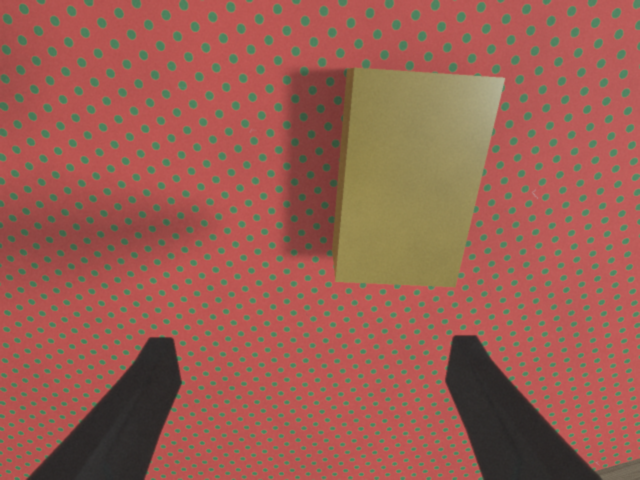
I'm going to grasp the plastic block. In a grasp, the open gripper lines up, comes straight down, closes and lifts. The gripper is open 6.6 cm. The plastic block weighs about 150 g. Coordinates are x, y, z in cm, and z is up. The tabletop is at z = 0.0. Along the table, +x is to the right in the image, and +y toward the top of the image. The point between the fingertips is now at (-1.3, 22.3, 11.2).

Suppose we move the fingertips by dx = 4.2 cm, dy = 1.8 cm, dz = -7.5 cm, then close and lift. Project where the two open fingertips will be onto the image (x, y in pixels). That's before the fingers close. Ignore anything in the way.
(334, 197) and (494, 197)

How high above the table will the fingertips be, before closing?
3.7 cm

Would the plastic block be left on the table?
Yes

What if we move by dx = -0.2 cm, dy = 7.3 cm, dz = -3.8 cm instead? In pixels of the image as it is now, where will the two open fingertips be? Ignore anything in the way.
(174, 35) and (430, 37)
